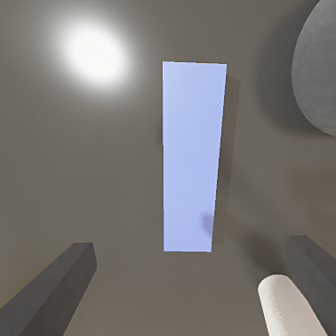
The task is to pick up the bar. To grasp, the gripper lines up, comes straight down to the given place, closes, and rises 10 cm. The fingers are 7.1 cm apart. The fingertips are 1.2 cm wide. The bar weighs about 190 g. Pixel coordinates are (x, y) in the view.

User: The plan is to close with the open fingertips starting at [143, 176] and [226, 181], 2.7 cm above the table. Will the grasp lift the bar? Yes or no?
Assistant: Yes
